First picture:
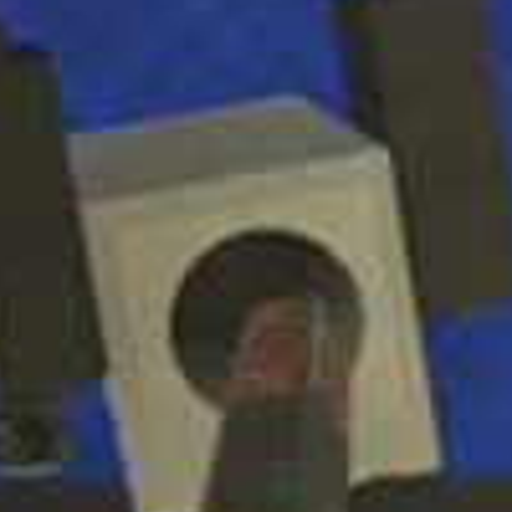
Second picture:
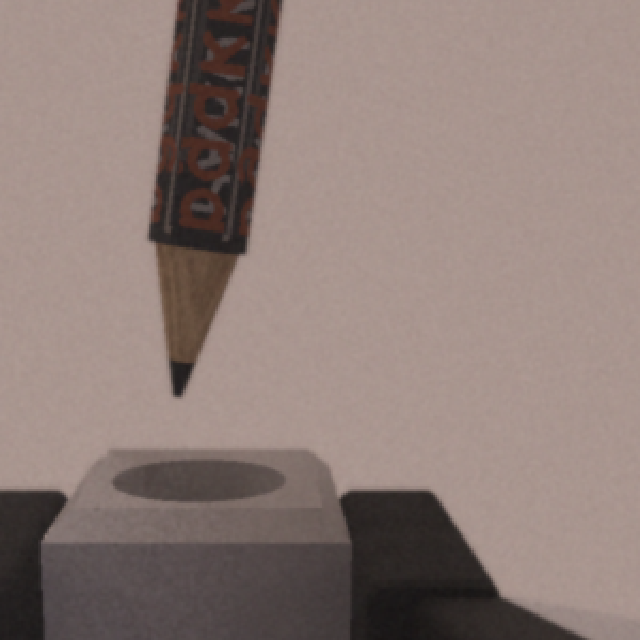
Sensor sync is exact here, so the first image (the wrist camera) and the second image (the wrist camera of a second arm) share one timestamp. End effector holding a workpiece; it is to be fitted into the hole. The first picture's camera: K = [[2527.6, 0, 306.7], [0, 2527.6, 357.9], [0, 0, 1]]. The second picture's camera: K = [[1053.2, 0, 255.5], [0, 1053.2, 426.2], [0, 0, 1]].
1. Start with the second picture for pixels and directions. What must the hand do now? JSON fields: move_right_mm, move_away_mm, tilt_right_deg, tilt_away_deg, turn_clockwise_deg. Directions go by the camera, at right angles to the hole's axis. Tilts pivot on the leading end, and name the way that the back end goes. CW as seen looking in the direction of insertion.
{"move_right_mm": 2.0, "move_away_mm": 2.2, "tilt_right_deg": -8, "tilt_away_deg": 0, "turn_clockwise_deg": 0}
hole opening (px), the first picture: (267, 326)
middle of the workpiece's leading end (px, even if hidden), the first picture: (296, 312)
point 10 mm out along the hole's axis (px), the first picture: (280, 345)
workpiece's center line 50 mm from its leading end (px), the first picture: (279, 458)
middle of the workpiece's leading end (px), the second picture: (177, 396)
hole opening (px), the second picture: (199, 479)
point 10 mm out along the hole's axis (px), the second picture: (198, 380)
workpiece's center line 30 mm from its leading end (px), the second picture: (220, 73)
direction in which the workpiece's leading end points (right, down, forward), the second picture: [-0.14, 0.97, 0.18]
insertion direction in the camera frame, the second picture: [0.00, 0.98, 0.20]
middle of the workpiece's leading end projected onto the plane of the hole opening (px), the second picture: (178, 484)
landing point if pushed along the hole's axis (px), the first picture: (284, 296)
